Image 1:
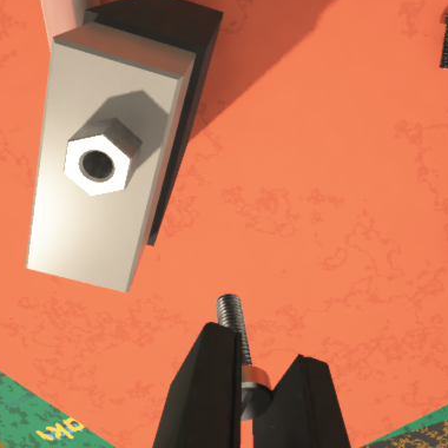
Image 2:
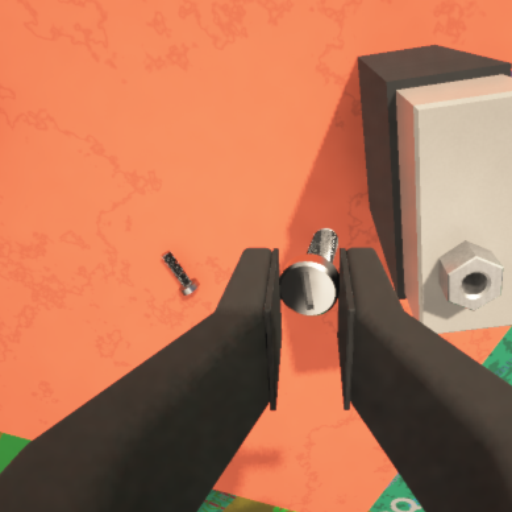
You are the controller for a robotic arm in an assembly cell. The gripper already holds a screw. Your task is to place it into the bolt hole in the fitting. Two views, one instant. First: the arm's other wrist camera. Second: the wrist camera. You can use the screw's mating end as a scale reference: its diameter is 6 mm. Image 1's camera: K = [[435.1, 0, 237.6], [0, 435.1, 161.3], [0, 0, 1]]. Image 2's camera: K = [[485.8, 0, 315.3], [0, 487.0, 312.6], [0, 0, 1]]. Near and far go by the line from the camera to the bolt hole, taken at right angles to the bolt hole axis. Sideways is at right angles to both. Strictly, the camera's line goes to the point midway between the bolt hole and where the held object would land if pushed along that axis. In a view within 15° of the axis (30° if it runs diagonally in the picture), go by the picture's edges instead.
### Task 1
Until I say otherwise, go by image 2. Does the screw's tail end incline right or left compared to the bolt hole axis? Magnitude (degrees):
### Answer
left, 9 deg
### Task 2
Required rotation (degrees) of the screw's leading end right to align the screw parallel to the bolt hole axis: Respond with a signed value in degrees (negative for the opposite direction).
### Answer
-9
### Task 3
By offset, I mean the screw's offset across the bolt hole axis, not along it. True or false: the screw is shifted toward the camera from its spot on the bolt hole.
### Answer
True
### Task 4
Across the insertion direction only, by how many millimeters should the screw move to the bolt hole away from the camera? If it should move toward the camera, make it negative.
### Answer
+30.5 mm
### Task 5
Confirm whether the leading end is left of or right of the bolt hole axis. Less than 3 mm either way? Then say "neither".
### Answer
left
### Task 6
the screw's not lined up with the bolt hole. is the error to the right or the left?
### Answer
to the left
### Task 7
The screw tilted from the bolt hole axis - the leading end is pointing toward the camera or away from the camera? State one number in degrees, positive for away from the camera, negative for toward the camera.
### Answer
5
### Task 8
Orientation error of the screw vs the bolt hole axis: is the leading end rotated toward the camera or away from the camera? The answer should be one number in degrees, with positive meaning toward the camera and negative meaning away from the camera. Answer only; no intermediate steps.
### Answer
-5
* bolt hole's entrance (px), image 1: (96, 166)
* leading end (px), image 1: (228, 301)
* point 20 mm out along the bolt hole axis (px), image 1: (60, 214)
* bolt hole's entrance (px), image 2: (475, 285)
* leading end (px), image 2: (325, 239)
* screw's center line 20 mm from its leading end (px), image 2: (311, 280)
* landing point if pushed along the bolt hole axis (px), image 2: (324, 227)
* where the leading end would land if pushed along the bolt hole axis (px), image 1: (229, 279)
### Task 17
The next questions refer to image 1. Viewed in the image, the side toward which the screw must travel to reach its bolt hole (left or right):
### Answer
Left
